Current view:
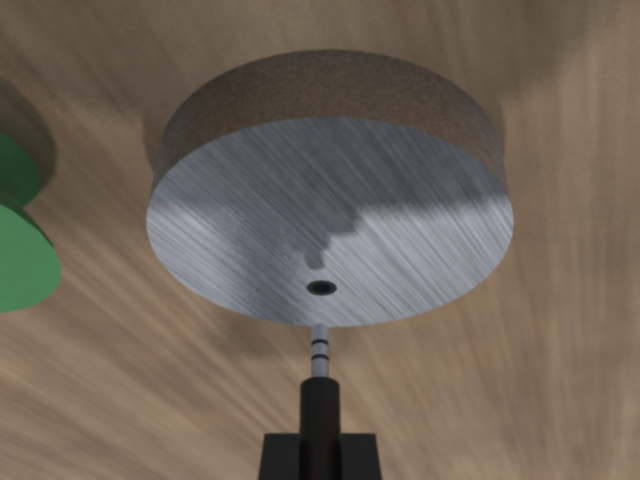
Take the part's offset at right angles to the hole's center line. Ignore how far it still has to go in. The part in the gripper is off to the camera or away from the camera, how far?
To the camera, 3.3 mm.
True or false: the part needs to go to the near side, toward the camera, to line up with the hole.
False
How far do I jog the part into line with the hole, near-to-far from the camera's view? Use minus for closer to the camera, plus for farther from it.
+3.3 mm
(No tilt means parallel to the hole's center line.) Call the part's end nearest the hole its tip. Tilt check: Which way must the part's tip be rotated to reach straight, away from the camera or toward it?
The tip must be rotated 7° toward the camera.
